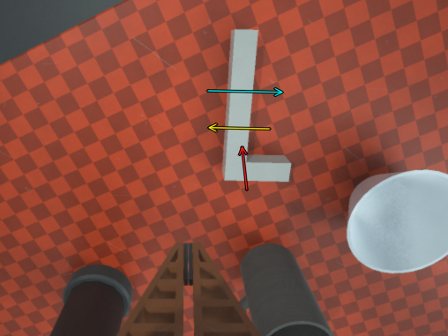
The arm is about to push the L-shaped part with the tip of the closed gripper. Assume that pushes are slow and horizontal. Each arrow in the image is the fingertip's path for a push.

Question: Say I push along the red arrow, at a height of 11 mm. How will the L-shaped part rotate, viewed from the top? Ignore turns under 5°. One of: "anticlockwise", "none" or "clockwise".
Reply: none
